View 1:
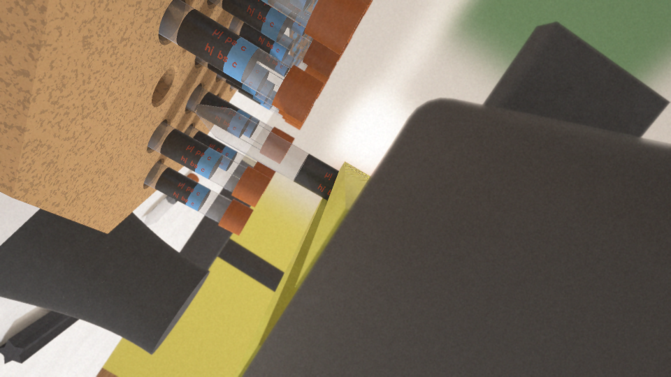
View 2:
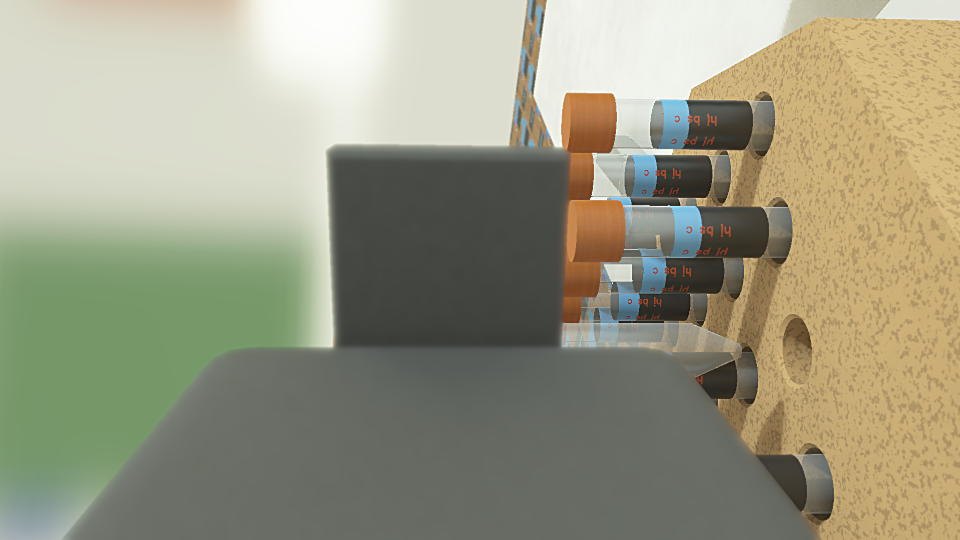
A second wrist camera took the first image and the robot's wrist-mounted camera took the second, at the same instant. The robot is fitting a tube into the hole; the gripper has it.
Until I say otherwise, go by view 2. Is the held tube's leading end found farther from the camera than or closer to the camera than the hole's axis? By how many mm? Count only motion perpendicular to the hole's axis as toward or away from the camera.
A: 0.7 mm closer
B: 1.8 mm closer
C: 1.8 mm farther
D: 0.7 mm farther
B
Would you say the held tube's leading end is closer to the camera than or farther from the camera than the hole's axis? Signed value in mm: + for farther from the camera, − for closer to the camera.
-1.8
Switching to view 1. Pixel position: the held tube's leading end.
(196, 107)
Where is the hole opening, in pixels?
(165, 86)
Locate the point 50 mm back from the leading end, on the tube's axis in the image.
(306, 170)
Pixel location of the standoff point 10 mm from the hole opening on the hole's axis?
(188, 100)
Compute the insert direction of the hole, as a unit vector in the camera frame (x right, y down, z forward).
[-0.86, -0.49, -0.15]
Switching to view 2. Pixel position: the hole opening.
(793, 351)
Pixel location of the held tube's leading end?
(739, 350)
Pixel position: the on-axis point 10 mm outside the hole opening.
(753, 351)
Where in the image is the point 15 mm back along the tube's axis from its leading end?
(678, 350)
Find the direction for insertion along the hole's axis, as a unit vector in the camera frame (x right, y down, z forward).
[1.00, 0.00, 0.05]
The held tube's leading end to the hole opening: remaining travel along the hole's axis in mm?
14.3 mm
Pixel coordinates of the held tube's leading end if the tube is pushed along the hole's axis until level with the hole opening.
(797, 350)
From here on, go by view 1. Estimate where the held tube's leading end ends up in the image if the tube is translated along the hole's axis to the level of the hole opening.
(163, 88)
